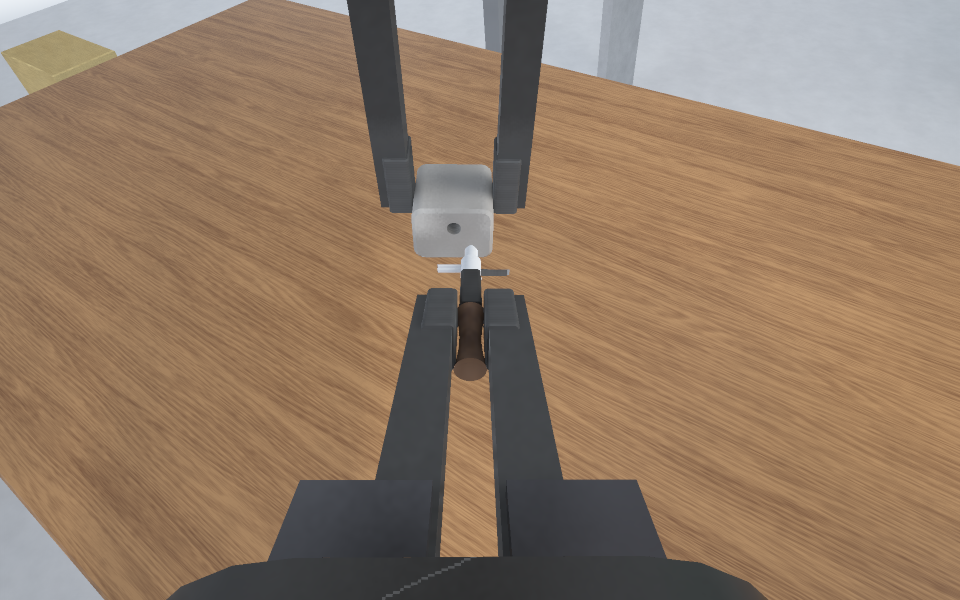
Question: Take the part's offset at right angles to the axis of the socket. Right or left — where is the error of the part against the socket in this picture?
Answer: Right
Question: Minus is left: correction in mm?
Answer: -6.1 mm
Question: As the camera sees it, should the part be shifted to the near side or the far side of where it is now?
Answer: the near side
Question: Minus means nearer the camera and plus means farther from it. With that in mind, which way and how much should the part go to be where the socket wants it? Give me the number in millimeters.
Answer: -2.4 mm
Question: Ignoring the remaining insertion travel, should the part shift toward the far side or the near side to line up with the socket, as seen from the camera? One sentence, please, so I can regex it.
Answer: It should shift toward the near side.
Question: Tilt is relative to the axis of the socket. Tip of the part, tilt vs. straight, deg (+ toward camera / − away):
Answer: -5°
